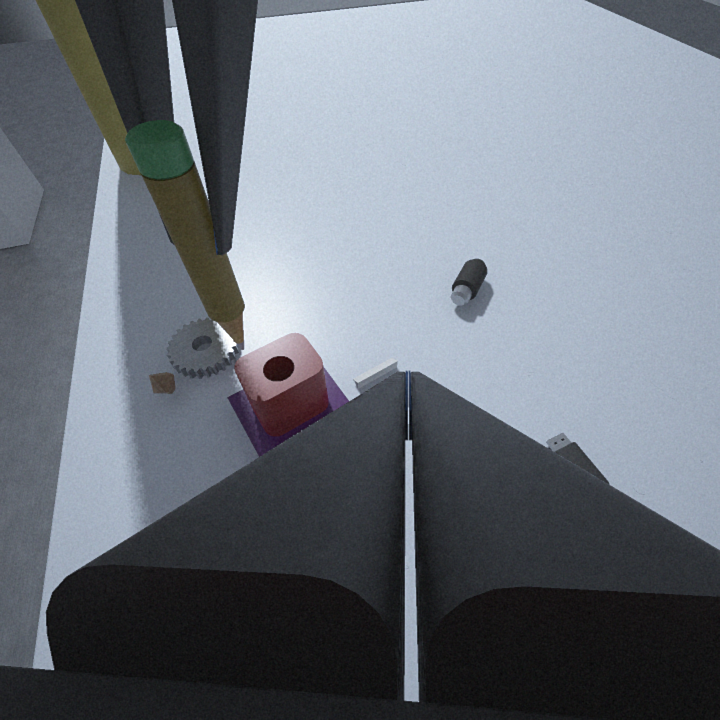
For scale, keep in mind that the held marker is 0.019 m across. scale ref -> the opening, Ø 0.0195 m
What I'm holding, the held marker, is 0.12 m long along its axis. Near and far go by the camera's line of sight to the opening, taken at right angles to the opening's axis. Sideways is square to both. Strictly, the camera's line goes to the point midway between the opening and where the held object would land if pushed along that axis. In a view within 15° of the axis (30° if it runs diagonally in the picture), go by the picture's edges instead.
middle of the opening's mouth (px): (278, 368)
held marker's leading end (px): (242, 348)
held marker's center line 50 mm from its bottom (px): (216, 285)
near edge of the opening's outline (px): (283, 380)
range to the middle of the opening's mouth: 25.3 cm
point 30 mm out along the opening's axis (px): (269, 337)
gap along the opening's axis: 2.1 cm
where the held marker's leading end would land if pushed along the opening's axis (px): (251, 369)
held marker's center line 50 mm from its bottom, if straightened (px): (216, 285)
